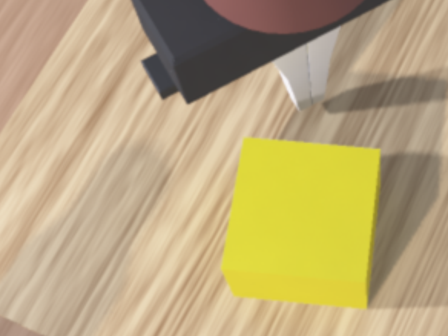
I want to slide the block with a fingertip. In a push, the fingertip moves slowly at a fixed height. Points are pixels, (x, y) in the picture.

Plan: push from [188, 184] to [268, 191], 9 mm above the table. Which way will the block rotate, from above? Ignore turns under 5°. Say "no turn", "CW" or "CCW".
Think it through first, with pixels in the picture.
In the picture, it goes mostly right.
The center of mass is at [305, 224]. Projected to the push's height, it's at [307, 231].
The push's line passes above the center of mass.
Pushing right, above the center of mass, turns it clockwise.
Answer: CW
